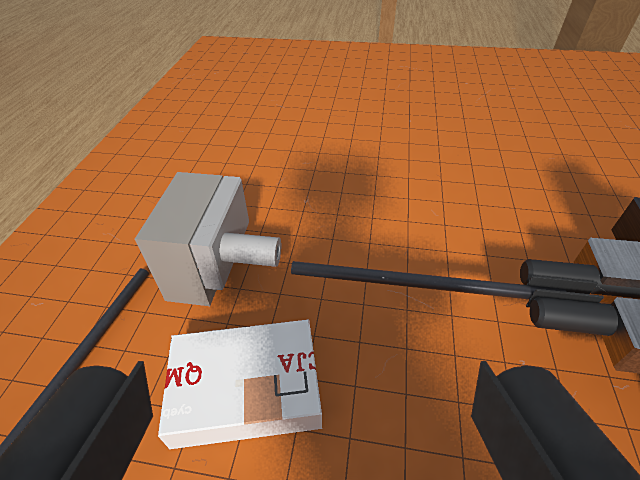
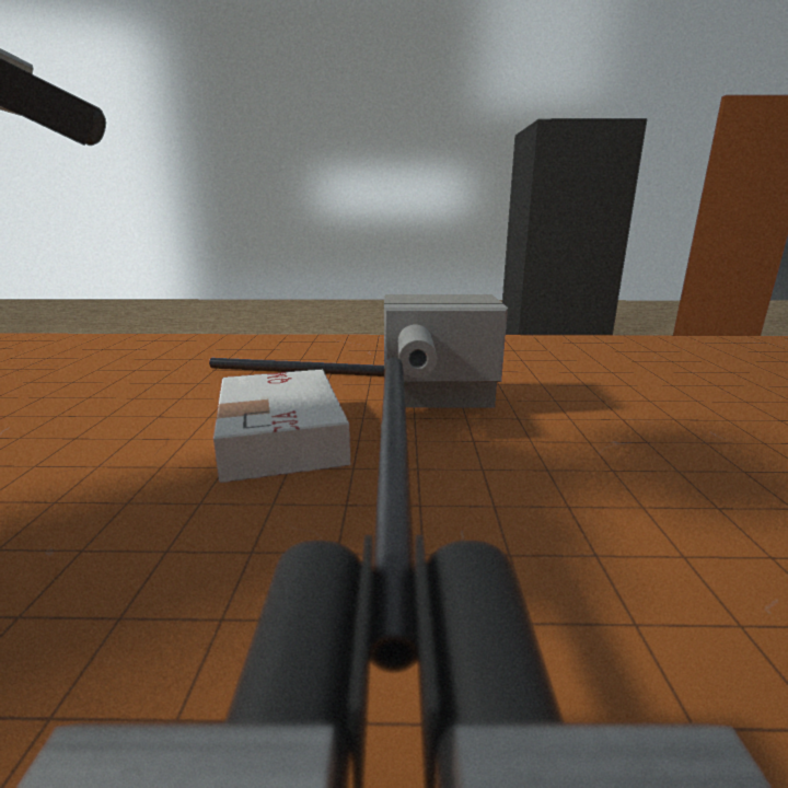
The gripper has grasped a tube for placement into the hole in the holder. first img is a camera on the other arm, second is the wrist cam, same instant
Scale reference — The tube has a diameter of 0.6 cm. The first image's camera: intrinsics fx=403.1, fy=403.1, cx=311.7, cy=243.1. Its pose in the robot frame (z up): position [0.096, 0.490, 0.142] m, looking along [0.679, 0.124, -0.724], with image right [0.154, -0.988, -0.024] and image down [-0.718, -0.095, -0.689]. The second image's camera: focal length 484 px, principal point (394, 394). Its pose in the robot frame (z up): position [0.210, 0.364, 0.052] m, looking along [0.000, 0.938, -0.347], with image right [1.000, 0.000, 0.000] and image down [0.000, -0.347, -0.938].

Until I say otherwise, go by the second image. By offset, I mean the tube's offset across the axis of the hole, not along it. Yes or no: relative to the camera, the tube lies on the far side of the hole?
No
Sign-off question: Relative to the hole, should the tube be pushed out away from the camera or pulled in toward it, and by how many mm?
Out away from the camera, 0.8 mm
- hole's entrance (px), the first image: (278, 252)
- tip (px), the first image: (292, 267)
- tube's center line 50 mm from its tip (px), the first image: (405, 279)
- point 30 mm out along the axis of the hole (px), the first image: (342, 258)
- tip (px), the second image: (394, 365)
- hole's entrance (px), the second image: (417, 359)
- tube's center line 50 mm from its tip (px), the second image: (394, 426)
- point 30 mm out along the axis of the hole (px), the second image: (422, 387)
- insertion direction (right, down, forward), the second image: [0.00, -0.35, 0.94]
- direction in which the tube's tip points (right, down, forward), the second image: [0.00, -0.35, 0.94]
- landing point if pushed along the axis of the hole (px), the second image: (394, 358)
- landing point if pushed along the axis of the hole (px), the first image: (274, 265)
